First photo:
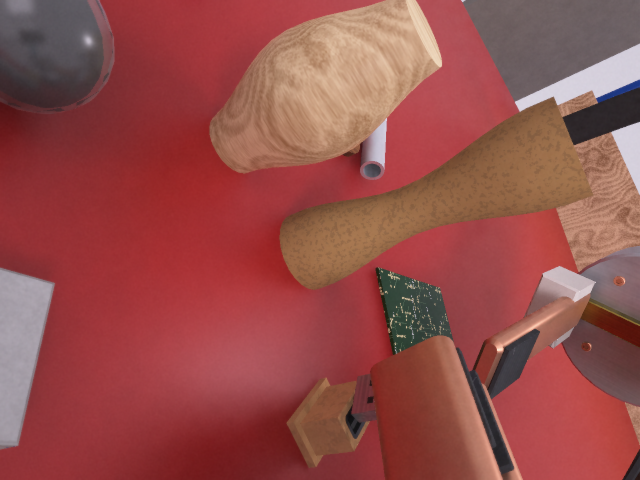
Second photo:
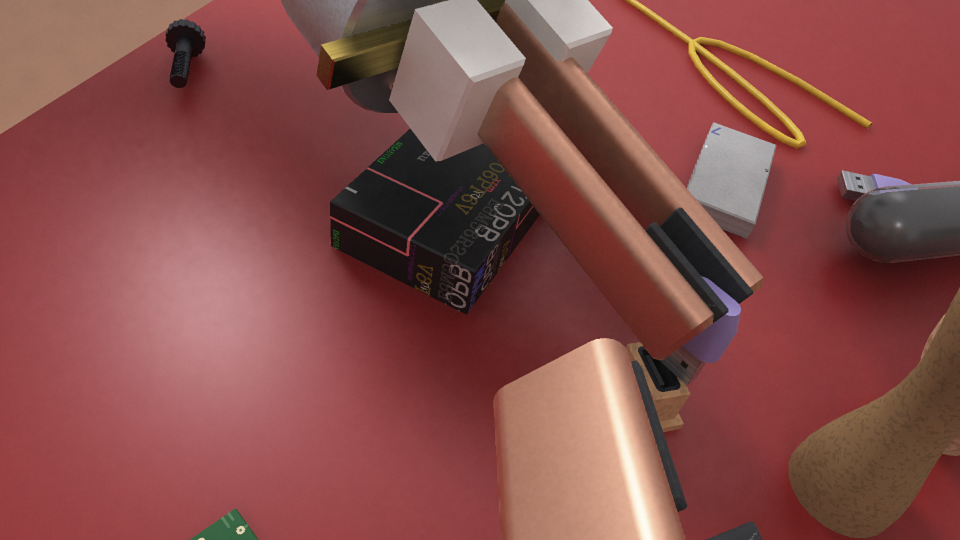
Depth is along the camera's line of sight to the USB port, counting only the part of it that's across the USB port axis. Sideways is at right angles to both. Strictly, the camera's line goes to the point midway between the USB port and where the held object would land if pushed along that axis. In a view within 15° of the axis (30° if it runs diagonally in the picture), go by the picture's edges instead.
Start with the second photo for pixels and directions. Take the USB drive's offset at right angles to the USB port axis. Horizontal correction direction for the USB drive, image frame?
left

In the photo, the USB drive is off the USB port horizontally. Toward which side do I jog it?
The left side

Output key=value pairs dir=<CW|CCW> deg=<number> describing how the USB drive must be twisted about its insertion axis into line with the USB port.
dir=CW deg=25

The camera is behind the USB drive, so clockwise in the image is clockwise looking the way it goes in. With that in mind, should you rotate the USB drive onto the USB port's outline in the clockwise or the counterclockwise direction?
Rotate it in the clockwise direction.

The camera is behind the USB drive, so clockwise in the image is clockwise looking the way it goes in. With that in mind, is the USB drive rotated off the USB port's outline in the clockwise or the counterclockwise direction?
It's rotated off in the counterclockwise direction.

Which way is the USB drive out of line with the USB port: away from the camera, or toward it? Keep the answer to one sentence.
It is out of line away from the camera.

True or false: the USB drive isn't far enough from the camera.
False
